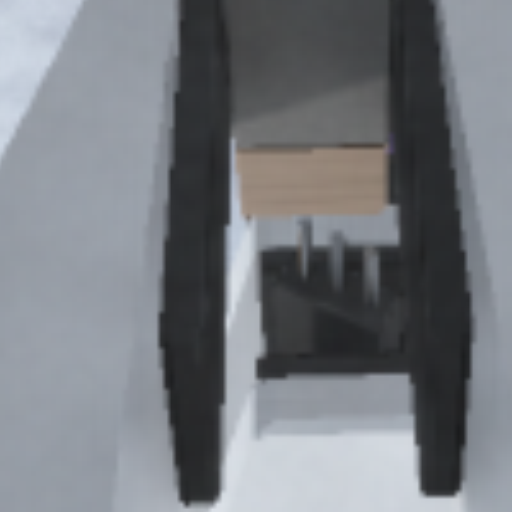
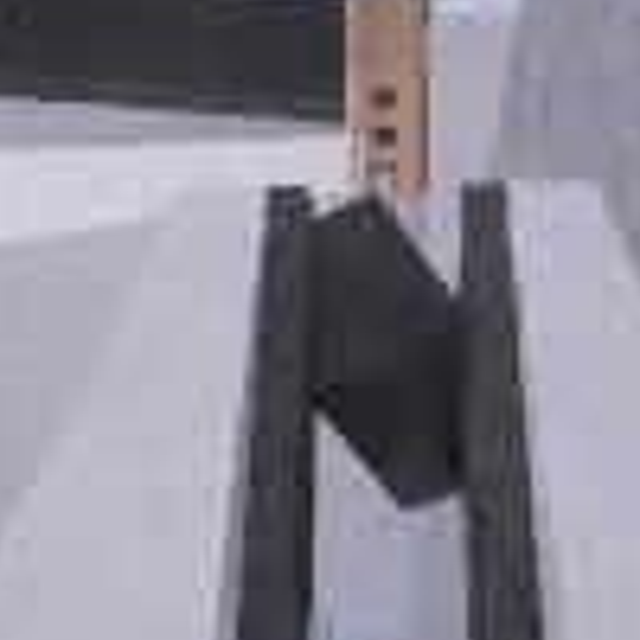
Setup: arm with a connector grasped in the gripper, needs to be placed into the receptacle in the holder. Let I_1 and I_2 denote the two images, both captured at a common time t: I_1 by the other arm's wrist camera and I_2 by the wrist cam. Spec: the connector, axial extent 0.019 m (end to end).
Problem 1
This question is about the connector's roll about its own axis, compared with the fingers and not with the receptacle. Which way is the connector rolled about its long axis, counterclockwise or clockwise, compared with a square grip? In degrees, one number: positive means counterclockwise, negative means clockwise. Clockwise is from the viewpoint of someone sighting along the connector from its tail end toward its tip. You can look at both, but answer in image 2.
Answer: 30
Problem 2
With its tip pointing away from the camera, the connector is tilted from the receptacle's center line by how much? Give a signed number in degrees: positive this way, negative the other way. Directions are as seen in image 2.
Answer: 0
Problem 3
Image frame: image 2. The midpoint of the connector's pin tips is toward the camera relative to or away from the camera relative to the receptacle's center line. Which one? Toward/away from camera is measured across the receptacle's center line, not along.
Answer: toward
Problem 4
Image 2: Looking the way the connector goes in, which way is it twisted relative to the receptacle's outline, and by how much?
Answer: Counterclockwise, 30°
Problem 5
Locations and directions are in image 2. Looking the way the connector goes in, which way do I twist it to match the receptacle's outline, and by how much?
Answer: Clockwise, 30°
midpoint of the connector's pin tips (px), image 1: (337, 237)
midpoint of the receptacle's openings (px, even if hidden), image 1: (312, 190)
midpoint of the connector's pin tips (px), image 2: (387, 177)
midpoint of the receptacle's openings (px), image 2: (387, 138)
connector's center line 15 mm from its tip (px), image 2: (389, 379)
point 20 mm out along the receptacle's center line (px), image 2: (389, 395)
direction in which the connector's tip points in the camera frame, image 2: [0.01, -0.61, 0.79]
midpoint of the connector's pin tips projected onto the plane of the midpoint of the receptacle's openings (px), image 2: (387, 113)
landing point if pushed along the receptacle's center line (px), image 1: (337, 190)
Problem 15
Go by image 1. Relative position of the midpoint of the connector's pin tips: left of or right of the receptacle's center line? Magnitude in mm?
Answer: right, 1.6 mm
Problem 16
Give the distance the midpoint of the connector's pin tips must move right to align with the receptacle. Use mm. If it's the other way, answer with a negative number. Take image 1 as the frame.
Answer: -1.6
